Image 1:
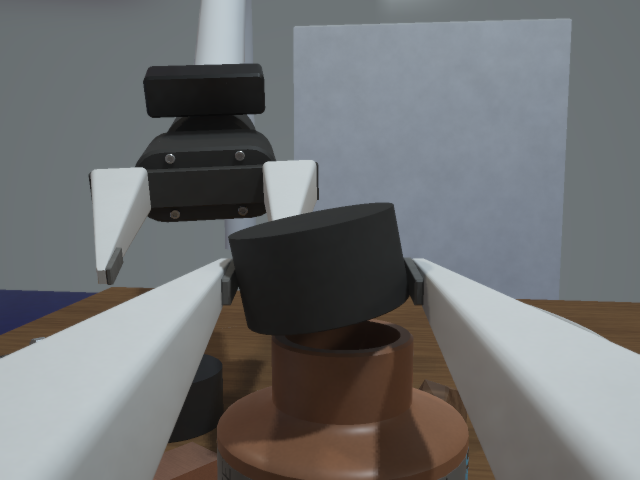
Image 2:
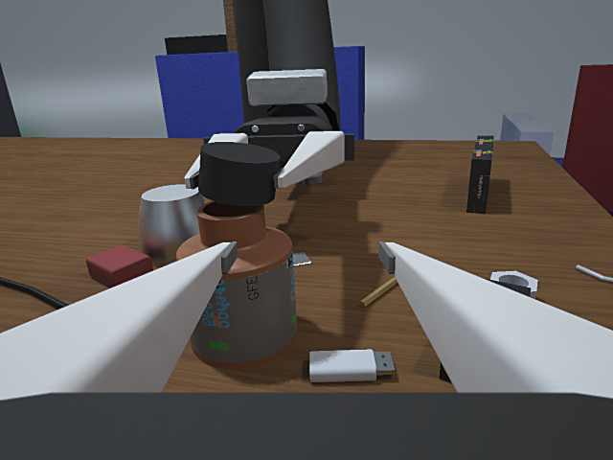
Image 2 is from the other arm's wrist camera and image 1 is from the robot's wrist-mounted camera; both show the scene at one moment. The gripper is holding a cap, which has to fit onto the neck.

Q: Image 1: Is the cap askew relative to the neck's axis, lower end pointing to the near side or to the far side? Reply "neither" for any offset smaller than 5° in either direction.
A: neither
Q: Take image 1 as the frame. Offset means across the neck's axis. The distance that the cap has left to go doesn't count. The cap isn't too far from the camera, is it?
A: No, it isn't.
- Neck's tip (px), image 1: (342,333)
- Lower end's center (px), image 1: (328,308)
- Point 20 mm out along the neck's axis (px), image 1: (342,250)
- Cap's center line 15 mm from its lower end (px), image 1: (315,245)
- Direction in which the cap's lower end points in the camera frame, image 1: [0.19, 0.97, 0.13]
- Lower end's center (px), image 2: (237,192)
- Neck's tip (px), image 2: (230,207)
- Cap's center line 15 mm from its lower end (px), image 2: (239,163)
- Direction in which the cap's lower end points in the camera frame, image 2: [-0.15, 0.91, 0.39]
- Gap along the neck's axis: 7 mm
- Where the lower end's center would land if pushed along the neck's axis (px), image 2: (238,205)
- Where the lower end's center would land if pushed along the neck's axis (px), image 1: (328,336)
